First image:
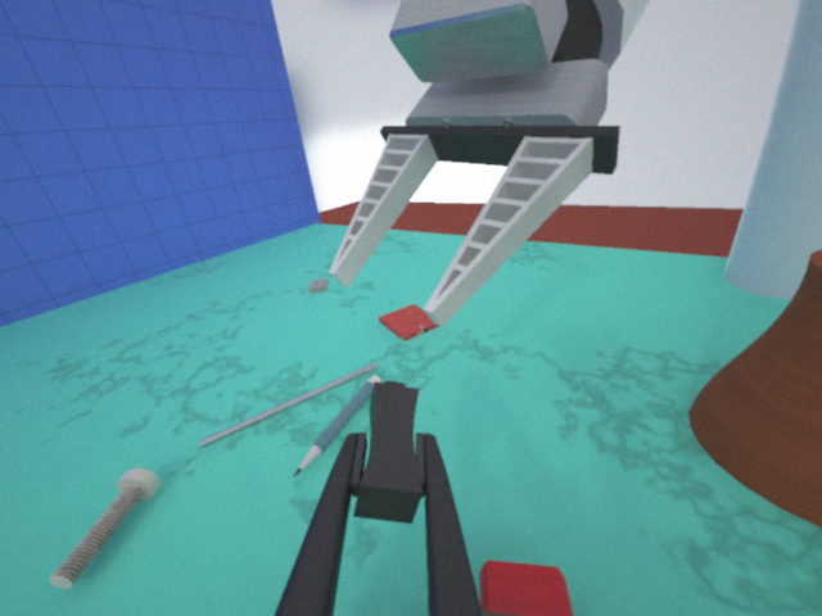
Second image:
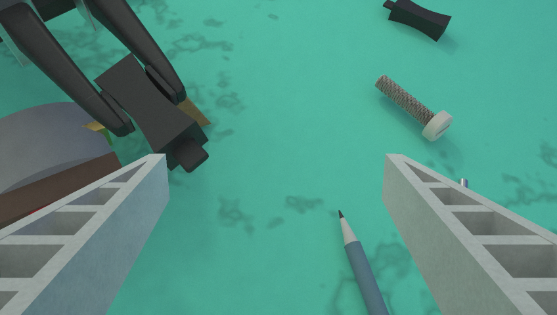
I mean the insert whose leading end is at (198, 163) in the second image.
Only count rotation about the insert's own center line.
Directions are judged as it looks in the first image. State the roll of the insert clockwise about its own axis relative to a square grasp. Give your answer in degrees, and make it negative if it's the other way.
11
